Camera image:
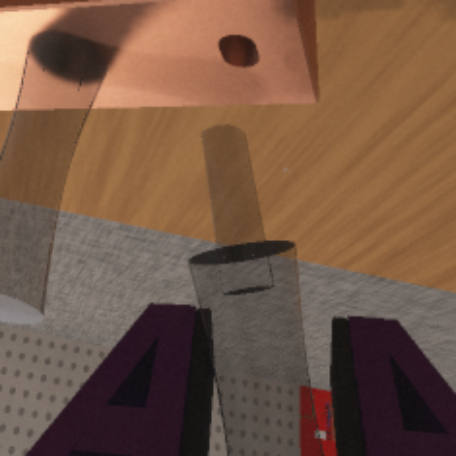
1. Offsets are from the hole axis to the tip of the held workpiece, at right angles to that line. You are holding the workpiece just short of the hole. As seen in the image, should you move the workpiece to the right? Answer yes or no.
Yes
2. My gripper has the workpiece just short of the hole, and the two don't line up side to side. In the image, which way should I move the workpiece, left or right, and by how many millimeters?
Right, 1 mm
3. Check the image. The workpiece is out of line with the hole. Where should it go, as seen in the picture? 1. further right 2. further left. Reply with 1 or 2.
1
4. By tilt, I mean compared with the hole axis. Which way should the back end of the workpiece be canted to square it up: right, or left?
It should be canted left.
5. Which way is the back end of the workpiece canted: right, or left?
It's canted right.
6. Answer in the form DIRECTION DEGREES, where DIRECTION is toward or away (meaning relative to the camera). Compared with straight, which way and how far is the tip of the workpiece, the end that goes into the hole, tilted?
toward 8.8
